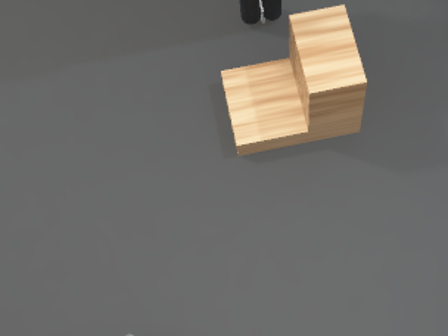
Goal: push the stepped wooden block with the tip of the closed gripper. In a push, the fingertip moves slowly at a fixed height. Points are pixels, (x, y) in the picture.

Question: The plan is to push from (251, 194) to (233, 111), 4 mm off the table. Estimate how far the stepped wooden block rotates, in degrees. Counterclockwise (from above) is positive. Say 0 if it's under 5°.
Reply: -35

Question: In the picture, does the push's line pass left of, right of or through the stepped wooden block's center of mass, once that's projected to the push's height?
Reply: Left of it

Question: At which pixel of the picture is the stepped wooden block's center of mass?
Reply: (310, 83)

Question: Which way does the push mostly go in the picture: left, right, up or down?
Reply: up
